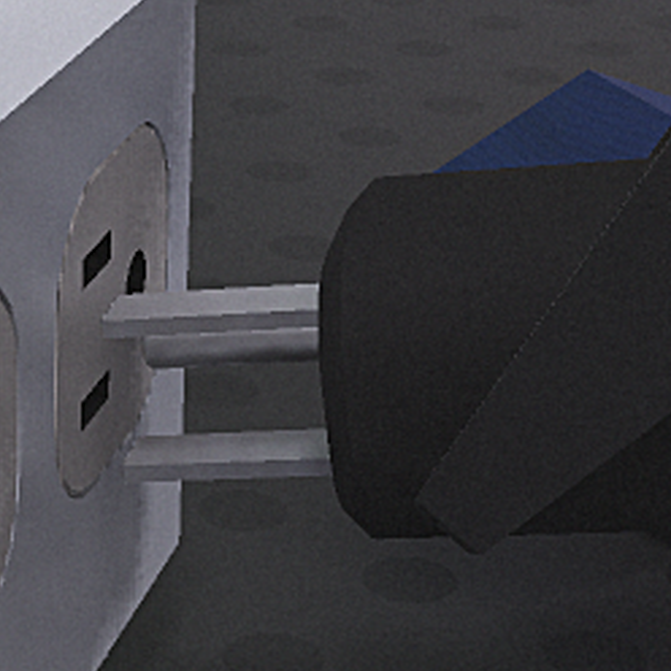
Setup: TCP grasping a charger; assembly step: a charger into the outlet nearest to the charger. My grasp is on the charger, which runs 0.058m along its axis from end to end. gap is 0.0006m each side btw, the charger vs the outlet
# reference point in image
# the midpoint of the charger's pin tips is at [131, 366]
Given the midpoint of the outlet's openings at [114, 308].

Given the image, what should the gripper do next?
Tilt the charger's back end 11 degrees toward the bottom of the picture, pivoting on its leading end. Move the charger 5 mm toward the top of the picture. Then slide it straight in.
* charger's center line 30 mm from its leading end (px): [489, 348]
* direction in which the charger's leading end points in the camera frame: [-0.96, 0.05, 0.29]
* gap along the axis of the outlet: 2 mm
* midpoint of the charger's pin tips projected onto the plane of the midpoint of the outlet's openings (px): [108, 363]
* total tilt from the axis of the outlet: 11 degrees
